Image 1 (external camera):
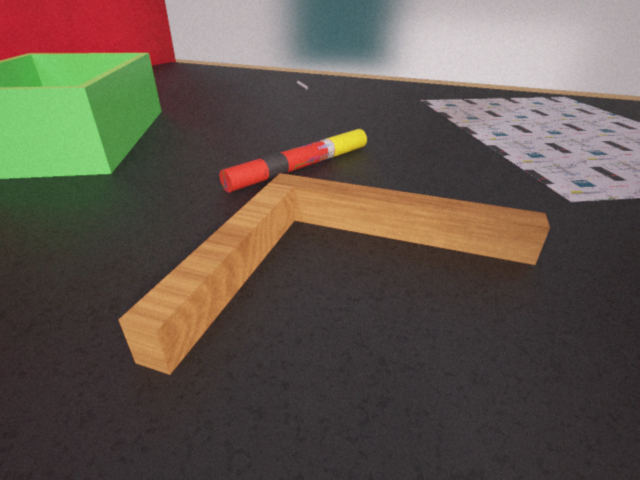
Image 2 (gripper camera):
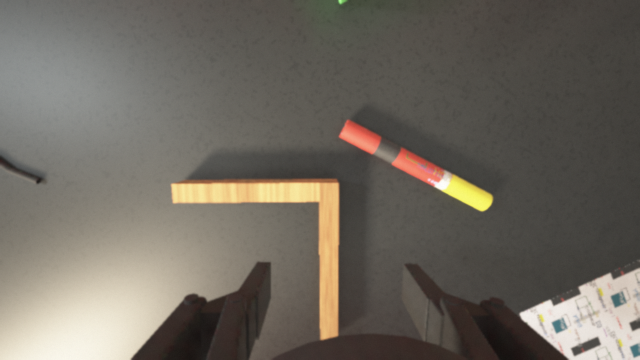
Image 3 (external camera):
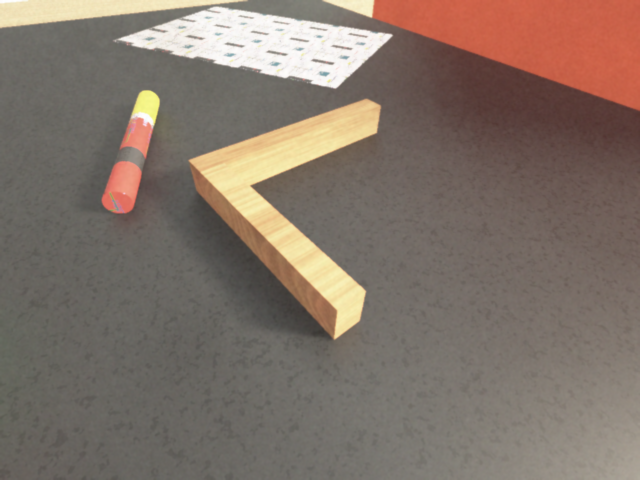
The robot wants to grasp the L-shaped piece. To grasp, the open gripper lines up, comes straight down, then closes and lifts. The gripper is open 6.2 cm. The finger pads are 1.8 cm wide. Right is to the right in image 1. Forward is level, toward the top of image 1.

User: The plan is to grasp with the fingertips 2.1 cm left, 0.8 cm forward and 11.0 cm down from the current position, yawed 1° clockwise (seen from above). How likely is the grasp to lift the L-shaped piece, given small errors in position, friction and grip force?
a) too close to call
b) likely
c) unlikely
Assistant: c
